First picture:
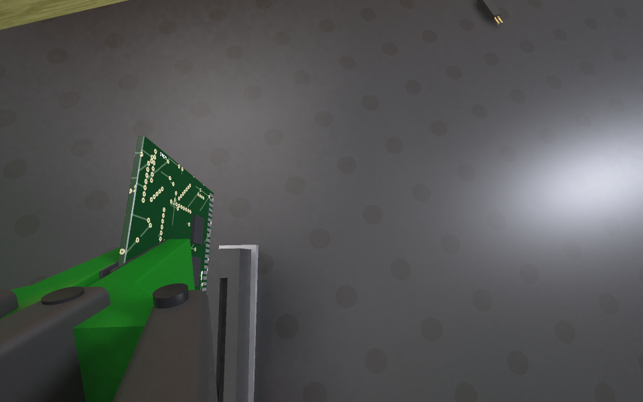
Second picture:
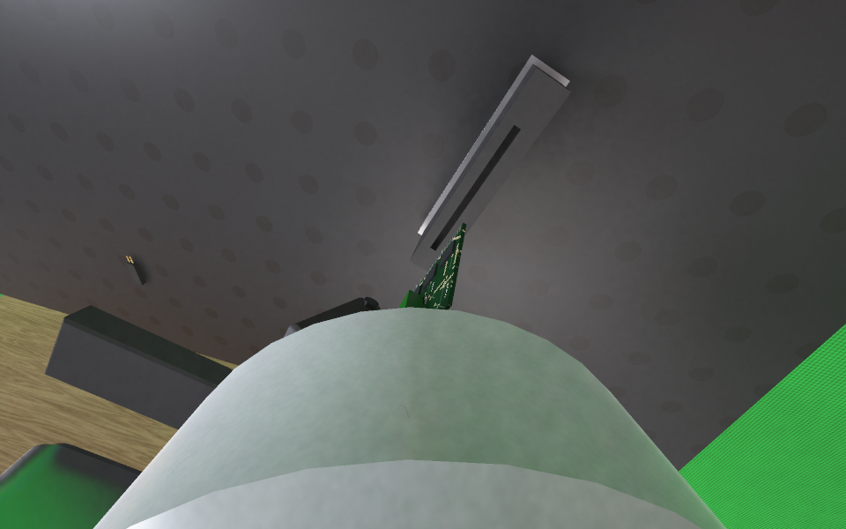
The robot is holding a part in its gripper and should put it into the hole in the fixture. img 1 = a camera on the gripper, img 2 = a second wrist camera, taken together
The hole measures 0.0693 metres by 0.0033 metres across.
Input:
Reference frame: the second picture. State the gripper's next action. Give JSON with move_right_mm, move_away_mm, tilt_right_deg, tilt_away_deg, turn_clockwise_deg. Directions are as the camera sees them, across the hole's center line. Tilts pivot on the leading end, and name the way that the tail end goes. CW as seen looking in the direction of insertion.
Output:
{"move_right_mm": 7.4, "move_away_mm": -35.4, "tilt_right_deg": -3, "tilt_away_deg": -6, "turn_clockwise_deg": 0}
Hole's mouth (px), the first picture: x=220, y=360
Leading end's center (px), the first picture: x=205, y=278
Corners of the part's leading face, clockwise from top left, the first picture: x=209, y=196, x=213, y=196, x=199, y=375, x=195, y=375
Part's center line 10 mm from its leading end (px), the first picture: x=194, y=278
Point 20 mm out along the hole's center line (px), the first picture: x=206, y=381
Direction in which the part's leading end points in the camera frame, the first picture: [-0.02, 0.27, 0.96]
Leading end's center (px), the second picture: x=425, y=275
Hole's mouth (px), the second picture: x=470, y=194
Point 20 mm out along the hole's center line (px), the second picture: x=465, y=211
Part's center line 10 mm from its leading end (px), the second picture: x=421, y=289
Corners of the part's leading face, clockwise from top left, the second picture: x=461, y=224, x=464, y=226, x=397, y=316, x=394, y=314
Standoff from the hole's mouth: 22 mm
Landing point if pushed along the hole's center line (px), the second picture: x=434, y=253
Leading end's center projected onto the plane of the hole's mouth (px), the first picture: x=220, y=274
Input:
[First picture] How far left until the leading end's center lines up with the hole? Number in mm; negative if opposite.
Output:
-3
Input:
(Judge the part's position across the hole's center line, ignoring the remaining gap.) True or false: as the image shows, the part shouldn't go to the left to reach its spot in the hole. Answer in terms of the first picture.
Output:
True
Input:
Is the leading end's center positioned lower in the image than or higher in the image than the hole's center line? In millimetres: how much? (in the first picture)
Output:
36 mm higher
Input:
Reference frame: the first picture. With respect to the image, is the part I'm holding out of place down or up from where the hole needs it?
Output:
up
